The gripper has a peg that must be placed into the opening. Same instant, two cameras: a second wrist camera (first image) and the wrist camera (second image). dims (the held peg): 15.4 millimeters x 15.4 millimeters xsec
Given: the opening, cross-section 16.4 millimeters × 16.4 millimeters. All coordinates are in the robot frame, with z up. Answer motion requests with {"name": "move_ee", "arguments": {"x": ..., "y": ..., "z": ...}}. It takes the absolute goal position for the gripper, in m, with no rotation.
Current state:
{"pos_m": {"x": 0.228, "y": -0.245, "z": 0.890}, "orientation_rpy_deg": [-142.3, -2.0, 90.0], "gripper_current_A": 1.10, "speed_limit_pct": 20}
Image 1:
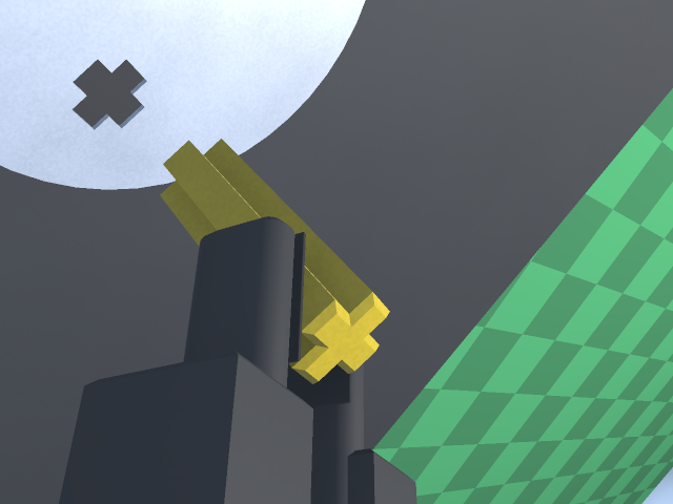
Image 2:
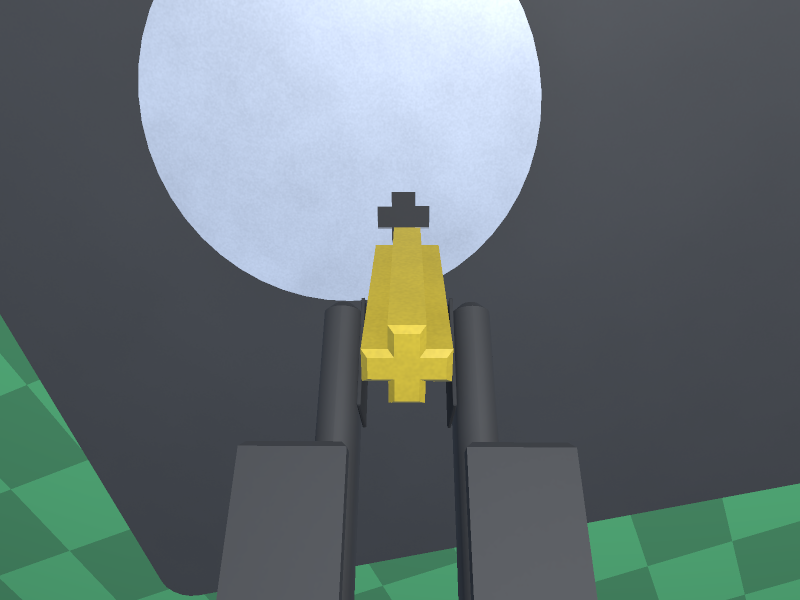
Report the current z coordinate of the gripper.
0.890 m
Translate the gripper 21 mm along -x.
{"name": "move_ee", "arguments": {"x": 0.207, "y": -0.245, "z": 0.890}}
